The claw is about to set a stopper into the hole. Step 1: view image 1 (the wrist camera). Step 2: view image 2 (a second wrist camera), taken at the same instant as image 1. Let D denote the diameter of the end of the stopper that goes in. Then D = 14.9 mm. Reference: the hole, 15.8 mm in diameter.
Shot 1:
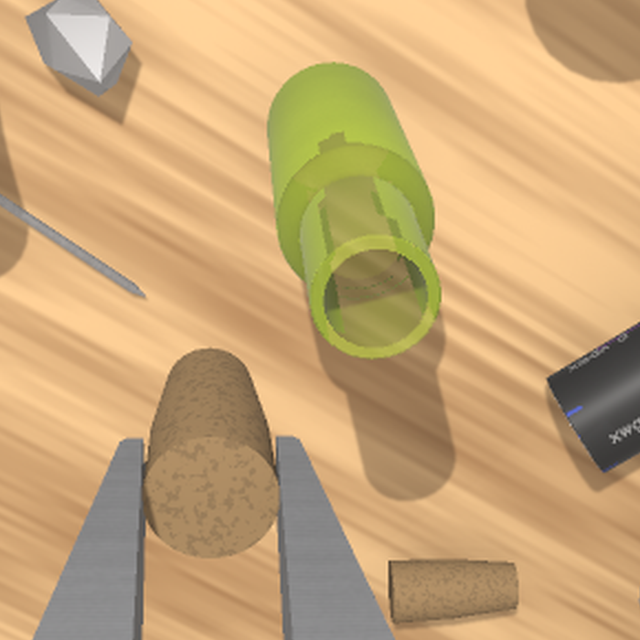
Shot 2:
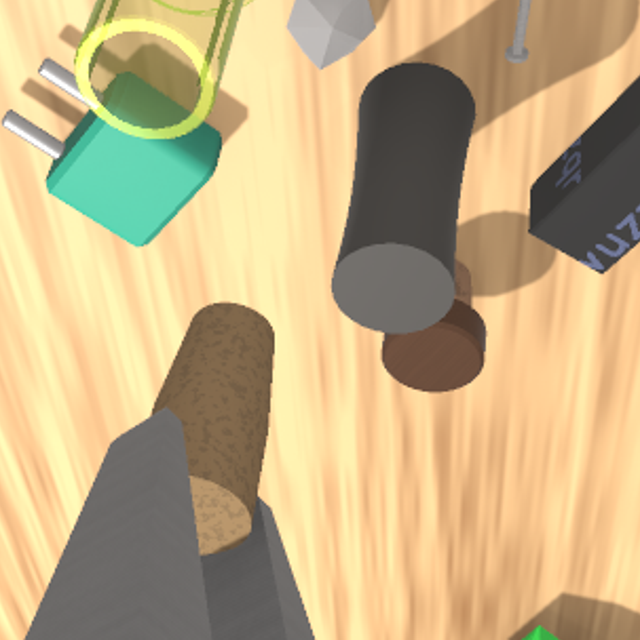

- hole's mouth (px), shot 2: (144,81)
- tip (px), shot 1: (209,388)
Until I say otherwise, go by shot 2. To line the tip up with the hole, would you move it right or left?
left
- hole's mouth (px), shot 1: (375,299)
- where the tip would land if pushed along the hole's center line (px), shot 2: (263,199)
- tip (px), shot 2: (232,333)
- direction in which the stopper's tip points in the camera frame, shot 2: [0.17, -0.78, 0.61]
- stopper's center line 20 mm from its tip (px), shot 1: (210,455)
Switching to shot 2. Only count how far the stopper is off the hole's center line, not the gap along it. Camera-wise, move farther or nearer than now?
Nearer
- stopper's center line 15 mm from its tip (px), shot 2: (211,416)
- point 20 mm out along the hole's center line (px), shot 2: (112,175)
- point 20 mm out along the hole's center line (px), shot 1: (389,350)
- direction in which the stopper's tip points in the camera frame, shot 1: [-0.04, -0.47, 0.88]
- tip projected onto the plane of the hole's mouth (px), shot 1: (211,313)
